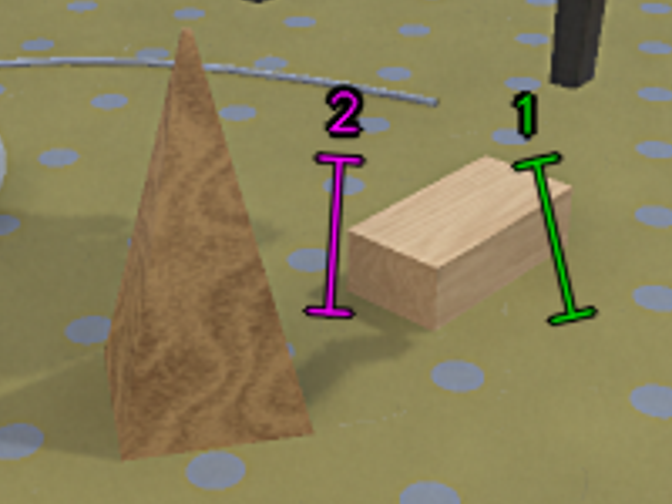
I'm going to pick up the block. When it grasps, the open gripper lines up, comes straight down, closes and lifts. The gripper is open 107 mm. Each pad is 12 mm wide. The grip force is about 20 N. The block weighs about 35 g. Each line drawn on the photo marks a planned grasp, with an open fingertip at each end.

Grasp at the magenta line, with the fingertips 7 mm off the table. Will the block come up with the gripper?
No
